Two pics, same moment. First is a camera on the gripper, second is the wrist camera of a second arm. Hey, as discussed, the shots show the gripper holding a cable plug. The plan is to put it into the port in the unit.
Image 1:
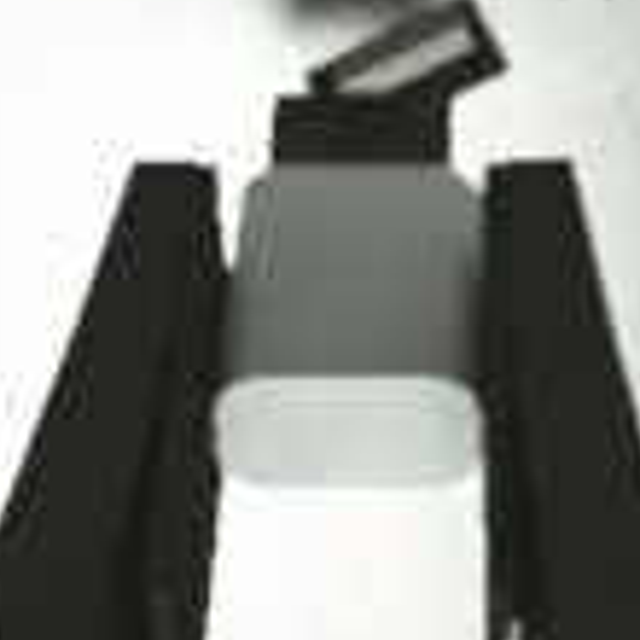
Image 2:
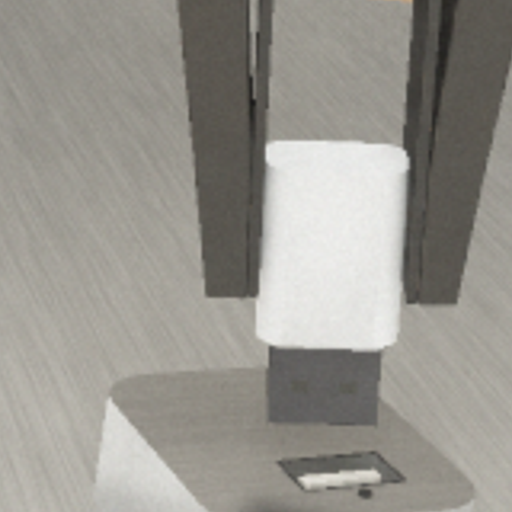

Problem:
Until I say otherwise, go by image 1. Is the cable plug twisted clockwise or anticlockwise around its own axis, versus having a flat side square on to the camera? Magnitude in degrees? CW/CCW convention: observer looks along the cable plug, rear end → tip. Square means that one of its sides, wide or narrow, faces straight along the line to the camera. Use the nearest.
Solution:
anticlockwise, 4°
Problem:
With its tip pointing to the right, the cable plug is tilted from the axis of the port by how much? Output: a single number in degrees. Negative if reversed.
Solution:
7
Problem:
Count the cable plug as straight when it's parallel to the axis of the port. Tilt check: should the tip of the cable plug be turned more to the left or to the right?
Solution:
left
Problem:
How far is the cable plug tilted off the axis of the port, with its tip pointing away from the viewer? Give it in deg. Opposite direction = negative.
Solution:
-3
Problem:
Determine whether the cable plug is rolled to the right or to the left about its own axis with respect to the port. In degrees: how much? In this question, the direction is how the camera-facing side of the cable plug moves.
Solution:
right, 26°
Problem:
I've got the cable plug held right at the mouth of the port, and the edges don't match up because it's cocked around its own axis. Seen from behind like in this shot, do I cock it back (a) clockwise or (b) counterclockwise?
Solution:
b
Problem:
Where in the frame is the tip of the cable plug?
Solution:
(364,126)
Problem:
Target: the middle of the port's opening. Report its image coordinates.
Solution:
(406,72)
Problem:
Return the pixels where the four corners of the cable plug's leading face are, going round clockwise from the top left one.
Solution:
(271,88), (454,88), (455,163), (275,163)
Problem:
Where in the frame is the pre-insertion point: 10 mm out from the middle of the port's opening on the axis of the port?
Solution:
(418,138)
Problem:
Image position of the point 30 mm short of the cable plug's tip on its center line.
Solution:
(351,379)
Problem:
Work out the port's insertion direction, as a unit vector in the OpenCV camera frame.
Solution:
[-0.11, -0.56, 0.82]
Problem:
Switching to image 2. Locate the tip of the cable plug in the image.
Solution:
(320,412)
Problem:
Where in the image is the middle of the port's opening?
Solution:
(341,471)
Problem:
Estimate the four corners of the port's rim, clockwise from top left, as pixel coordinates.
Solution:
(280,462), (375,454), (402,480), (305,489)
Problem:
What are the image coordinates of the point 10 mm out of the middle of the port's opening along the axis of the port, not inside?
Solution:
(354,402)
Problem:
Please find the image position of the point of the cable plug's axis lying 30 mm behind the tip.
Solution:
(334,199)
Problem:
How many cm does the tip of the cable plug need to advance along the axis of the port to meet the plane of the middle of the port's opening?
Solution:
0.80 cm
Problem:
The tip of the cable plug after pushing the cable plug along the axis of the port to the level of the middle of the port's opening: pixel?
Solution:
(310,466)
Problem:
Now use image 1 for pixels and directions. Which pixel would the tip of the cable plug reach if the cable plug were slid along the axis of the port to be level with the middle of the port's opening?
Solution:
(355,73)
